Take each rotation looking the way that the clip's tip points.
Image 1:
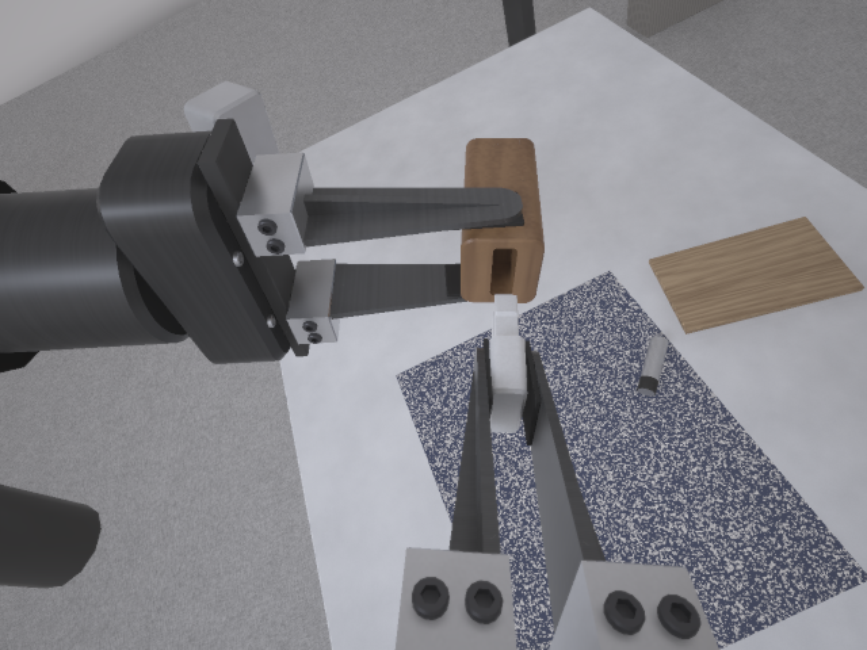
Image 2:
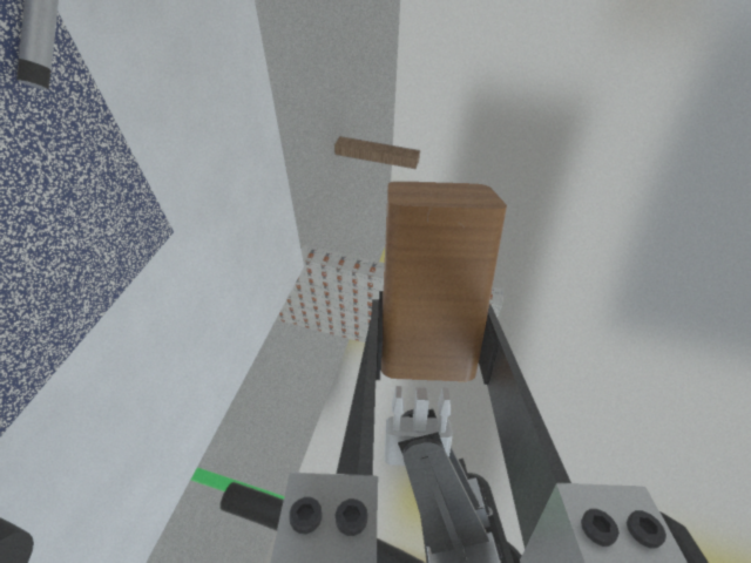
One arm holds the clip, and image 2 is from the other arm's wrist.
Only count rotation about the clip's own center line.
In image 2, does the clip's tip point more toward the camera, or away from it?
Toward

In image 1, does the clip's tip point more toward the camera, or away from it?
Away

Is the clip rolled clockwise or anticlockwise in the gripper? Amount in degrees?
Anticlockwise, 3°
